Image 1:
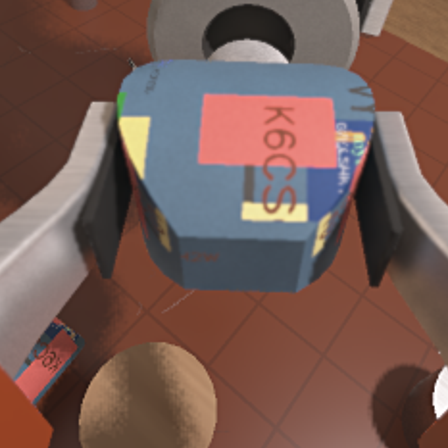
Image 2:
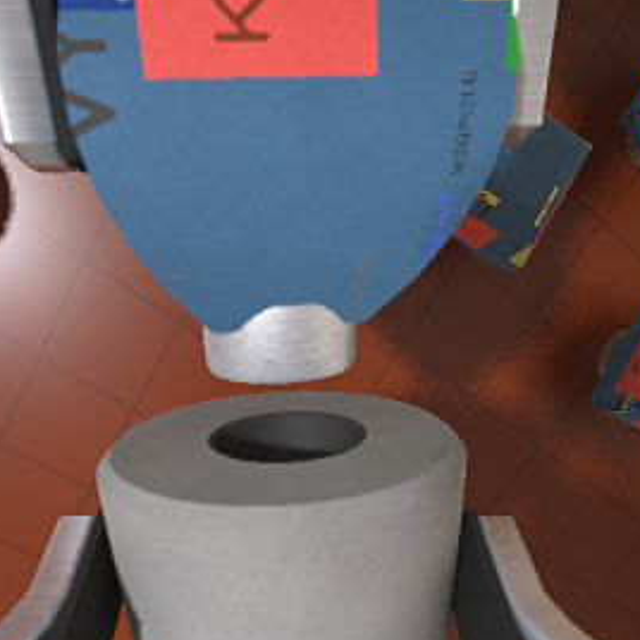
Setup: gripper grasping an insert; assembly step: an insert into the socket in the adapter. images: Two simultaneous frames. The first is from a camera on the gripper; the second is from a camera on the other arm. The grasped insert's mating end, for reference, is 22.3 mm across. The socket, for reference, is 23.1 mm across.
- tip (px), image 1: [247, 76]
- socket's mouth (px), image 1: [248, 46]
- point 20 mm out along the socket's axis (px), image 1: [247, 94]
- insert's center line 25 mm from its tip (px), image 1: [245, 145]
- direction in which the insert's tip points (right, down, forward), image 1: [0.02, -0.70, 0.72]
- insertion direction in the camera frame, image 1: [0.02, -0.70, 0.71]
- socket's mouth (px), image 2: [287, 434]
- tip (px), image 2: [281, 365]
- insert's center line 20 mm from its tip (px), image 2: [274, 212]
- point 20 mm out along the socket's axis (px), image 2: [279, 295]
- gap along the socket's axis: 10.1 mm
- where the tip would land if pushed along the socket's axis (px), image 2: [285, 430]
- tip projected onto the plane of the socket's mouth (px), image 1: [247, 53]
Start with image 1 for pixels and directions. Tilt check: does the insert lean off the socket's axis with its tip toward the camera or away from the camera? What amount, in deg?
0 degrees
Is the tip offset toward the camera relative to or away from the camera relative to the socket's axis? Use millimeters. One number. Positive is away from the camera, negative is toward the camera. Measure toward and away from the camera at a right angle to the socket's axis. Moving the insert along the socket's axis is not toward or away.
2.1
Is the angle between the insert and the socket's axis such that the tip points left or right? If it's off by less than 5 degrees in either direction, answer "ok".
ok
